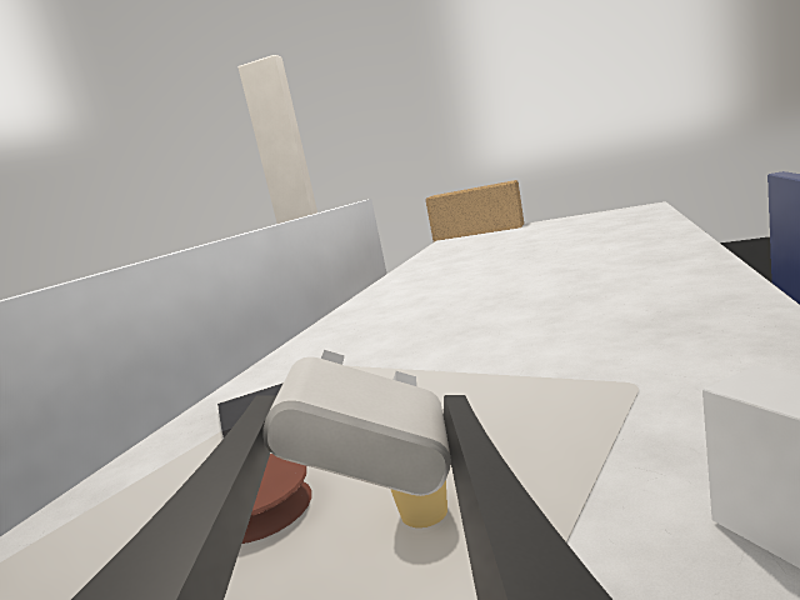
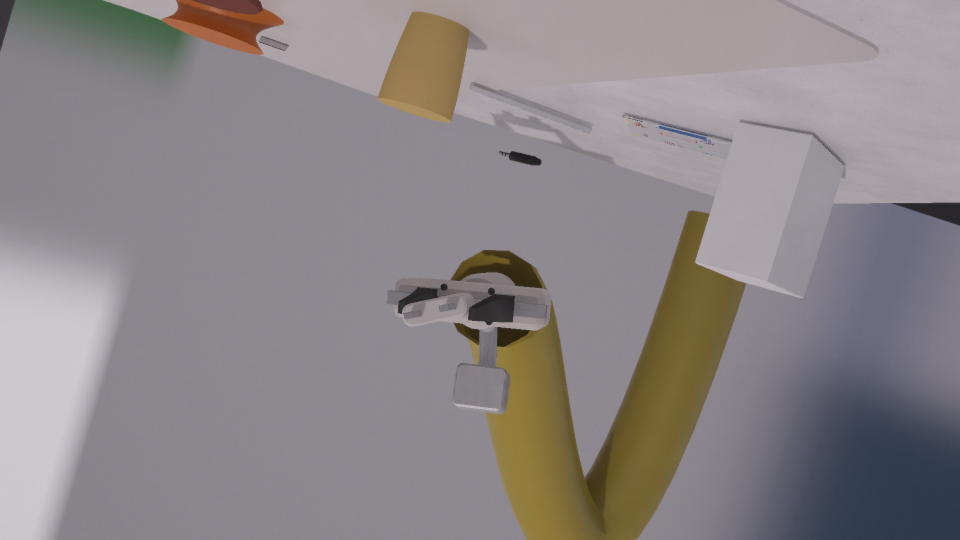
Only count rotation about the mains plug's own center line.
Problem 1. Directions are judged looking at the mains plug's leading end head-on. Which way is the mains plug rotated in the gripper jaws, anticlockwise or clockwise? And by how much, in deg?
anticlockwise, 17°
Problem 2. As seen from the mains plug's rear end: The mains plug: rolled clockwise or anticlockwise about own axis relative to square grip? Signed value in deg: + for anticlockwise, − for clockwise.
-17
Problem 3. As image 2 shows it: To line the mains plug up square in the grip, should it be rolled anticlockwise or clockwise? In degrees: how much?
clockwise, 17°
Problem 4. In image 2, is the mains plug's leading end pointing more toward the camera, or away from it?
toward
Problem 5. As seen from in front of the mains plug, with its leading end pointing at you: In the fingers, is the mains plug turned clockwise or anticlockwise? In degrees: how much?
anticlockwise, 17°
